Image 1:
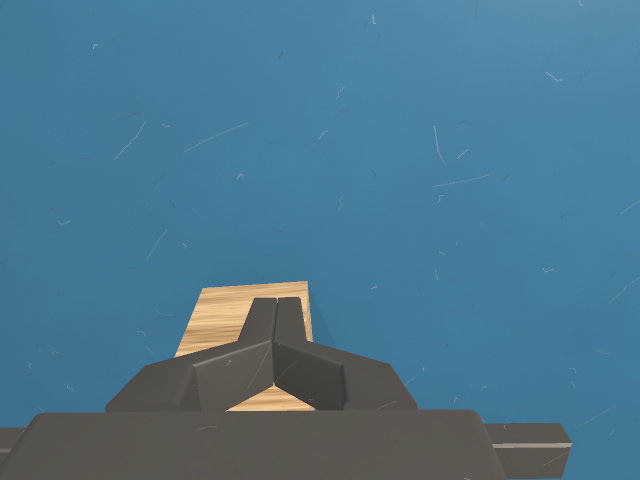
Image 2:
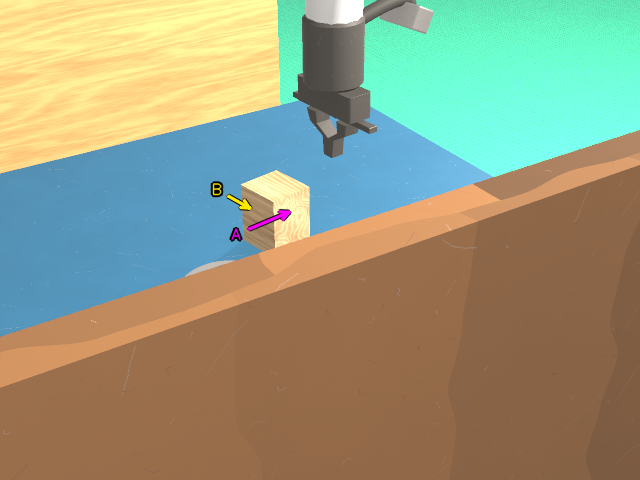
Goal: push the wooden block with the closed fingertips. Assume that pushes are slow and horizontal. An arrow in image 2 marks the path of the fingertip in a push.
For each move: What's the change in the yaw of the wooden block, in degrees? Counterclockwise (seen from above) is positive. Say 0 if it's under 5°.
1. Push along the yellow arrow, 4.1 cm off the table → 30
